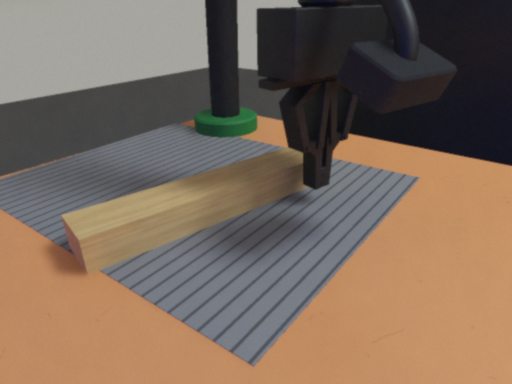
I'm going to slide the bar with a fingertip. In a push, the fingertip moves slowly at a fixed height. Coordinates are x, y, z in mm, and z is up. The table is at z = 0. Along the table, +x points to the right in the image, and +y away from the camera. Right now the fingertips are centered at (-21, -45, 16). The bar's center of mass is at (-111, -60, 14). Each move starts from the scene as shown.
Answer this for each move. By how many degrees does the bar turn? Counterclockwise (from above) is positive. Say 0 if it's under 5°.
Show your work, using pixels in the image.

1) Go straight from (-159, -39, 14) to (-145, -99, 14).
Center of mass: (213, 195)
Path: (162, 185) to (163, 219)
Looking along the push, its line passes 42 mm right of the center of mass.
Pushing on the right turns it counterclockwise.
Answer: 18

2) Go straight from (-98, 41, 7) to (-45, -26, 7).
Center of mass: (213, 195)
Path: (234, 159) to (287, 184)
Looking along the push, its line passes 73 mm left of the center of mass.
Pushing on the left turns it clockwise.
Answer: -19

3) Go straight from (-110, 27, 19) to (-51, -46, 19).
Center of mass: (213, 195)
Path: (222, 154) to (281, 182)
Looking along the push, its line passes 55 mm left of the center of mass.
Pushing on the left turns it clockwise.
Answer: -25

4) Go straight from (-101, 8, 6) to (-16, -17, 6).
Center of mass: (213, 195)
Path: (230, 172) to (316, 181)
Looking along the push, its line passes 68 mm left of the center of mass.
Pushing on the left turns it clockwise.
Answer: -21

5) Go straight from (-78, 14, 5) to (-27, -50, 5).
Center of mass: (213, 195)
Path: (252, 171) to (308, 197)
Looking along the push, its line passes 72 mm left of the center of mass.
Pushing on the left turns it clockwise.
Answer: -32
